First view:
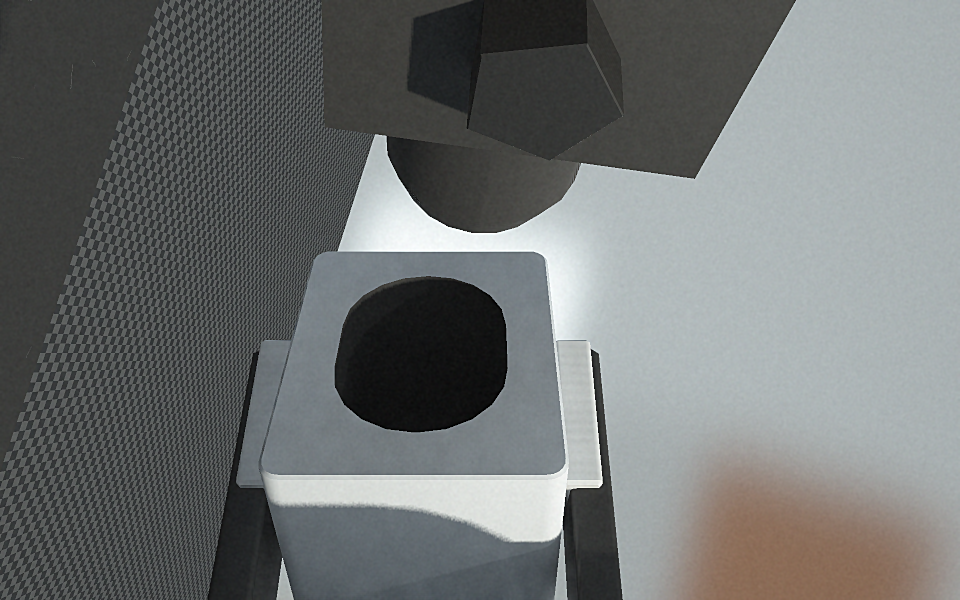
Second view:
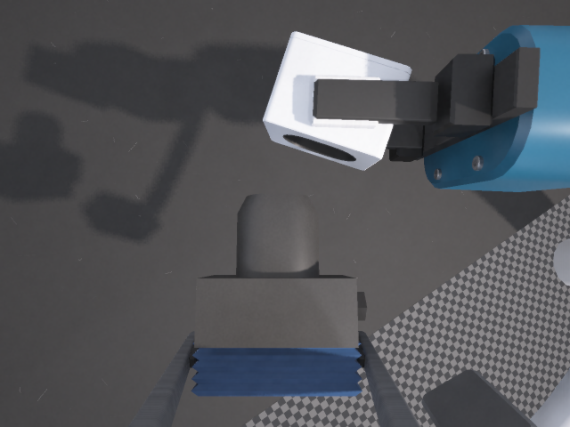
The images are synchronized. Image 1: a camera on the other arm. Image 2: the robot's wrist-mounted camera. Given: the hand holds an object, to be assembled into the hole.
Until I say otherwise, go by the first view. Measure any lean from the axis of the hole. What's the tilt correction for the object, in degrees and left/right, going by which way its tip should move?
7.4° right

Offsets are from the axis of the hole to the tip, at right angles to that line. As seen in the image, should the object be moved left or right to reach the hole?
Left

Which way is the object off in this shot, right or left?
It's off to the right.

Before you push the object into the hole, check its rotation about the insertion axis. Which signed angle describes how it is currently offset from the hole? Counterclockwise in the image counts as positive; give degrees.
-1.6°

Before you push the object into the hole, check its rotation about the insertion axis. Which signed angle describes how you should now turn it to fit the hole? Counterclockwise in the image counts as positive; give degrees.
+1.6°

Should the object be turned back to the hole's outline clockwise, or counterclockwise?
counterclockwise

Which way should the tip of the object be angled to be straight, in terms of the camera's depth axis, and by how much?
Toward the camera, 19.4°

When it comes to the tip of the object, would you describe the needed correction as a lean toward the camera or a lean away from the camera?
Toward

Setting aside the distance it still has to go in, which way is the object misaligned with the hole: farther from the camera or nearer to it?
Farther

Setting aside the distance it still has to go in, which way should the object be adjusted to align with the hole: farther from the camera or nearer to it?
Nearer
